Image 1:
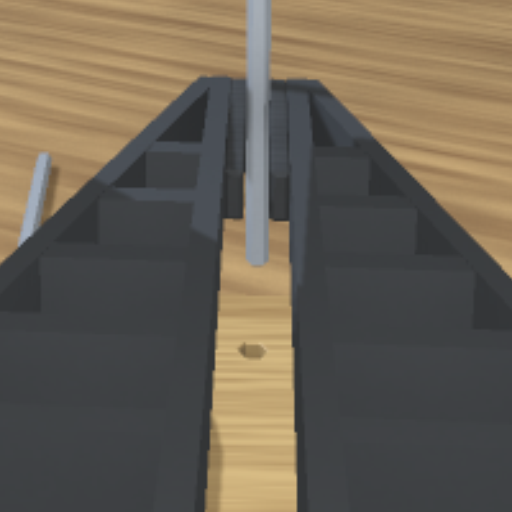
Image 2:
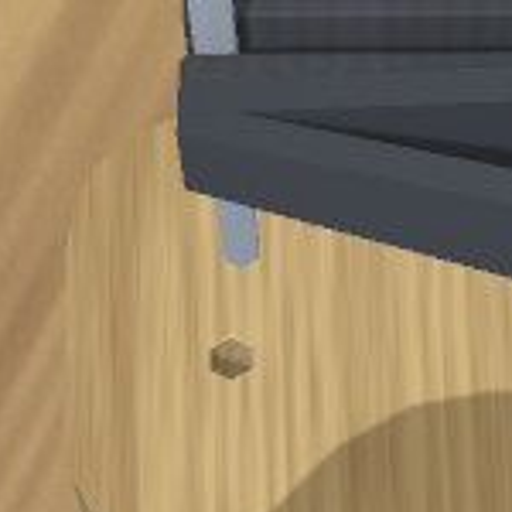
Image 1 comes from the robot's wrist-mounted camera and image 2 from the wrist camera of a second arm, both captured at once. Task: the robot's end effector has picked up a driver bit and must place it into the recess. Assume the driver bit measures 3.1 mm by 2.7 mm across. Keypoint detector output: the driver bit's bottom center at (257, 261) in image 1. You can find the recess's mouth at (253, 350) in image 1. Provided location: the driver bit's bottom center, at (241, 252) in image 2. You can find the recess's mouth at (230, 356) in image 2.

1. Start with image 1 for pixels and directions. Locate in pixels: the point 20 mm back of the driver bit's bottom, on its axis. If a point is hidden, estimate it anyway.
(258, 118)

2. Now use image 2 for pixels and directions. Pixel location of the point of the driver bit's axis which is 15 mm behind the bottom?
(226, 127)

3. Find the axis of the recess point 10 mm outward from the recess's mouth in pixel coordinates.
(220, 287)

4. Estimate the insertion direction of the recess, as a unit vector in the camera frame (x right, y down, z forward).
[0.04, 0.34, 0.94]

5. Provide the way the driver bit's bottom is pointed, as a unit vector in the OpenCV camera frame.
[0.04, 0.33, 0.94]

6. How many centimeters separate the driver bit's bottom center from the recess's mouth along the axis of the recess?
1.42 cm

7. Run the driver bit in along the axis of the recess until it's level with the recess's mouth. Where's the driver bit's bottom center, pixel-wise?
(254, 352)

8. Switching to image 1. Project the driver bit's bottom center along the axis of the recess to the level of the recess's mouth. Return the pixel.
(255, 358)

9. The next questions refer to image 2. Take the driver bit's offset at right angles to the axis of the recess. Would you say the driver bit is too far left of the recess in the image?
No

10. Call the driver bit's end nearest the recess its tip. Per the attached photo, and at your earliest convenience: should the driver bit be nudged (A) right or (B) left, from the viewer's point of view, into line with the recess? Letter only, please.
B

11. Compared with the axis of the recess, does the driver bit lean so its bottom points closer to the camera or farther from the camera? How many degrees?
1 deg farther

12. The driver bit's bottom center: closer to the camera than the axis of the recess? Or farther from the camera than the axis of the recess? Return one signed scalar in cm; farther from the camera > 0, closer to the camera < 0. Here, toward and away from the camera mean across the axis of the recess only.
+0.01
